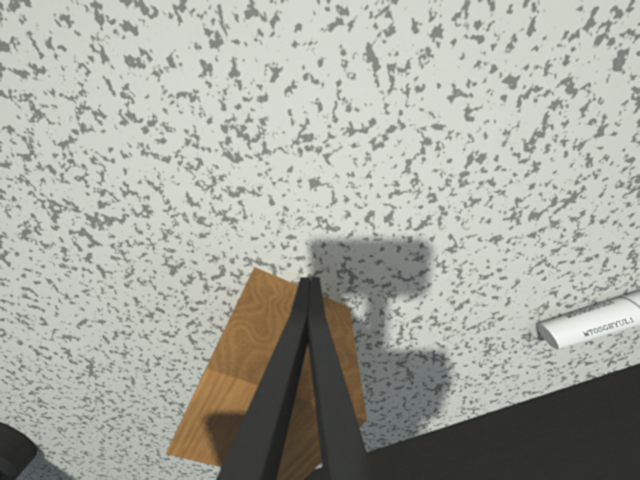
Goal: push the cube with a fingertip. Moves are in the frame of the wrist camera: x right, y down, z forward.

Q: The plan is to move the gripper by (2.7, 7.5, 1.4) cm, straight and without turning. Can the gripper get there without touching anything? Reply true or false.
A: false
